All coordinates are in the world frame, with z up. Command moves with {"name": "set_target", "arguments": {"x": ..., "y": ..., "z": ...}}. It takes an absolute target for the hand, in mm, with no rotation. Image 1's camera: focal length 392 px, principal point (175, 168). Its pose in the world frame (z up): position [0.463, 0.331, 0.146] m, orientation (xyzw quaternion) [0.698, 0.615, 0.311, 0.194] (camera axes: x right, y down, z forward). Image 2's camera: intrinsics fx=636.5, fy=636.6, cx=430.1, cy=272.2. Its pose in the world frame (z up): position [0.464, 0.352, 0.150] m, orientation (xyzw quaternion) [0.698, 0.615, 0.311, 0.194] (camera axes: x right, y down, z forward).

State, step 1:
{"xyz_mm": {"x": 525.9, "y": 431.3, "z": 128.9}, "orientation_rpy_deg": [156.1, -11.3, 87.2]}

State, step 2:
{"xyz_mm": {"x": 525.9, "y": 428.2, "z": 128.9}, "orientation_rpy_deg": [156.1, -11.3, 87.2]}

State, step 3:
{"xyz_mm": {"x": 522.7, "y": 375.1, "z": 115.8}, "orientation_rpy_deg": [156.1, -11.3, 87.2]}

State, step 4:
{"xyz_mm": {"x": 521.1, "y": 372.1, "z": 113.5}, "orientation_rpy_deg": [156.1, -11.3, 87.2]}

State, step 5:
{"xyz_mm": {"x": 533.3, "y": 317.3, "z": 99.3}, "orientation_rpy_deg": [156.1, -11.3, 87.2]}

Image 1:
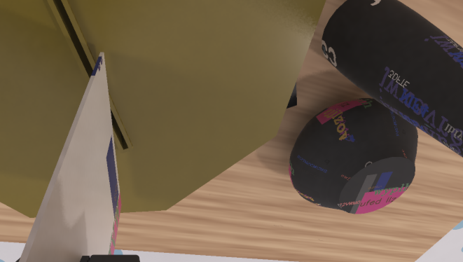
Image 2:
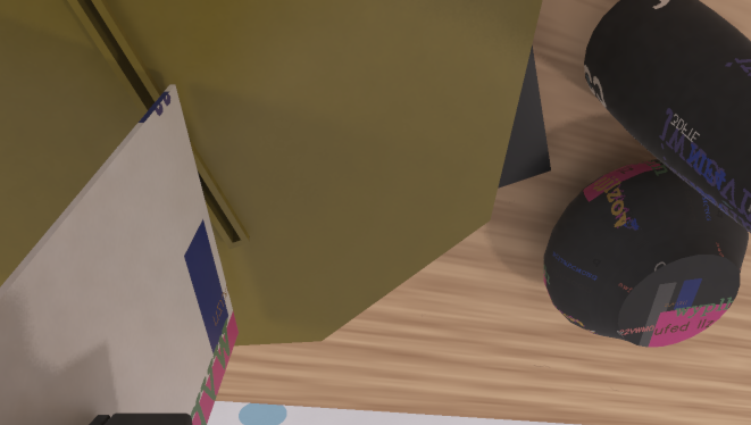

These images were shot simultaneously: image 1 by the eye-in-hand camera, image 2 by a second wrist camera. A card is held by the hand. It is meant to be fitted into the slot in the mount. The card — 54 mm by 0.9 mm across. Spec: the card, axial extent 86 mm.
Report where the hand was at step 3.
{"x": 522.7, "y": 375.1, "z": 115.8}
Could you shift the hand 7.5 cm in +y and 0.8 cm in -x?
{"name": "set_target", "arguments": {"x": 525.3, "y": 392.3, "z": 99.3}}
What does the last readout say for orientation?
[156.1, -11.3, 87.2]
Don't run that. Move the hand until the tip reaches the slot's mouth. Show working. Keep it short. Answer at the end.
Now at {"x": 533.3, "y": 317.3, "z": 99.3}
Move by {"x": -20.7, "y": -2.2, "z": -1.9}
x: 533.3 - 20.7 = 512.6
y: 317.3 - 2.2 = 315.1
z: 99.3 - 1.9 = 97.4
Answer: {"name": "set_target", "arguments": {"x": 512.6, "y": 315.1, "z": 97.4}}
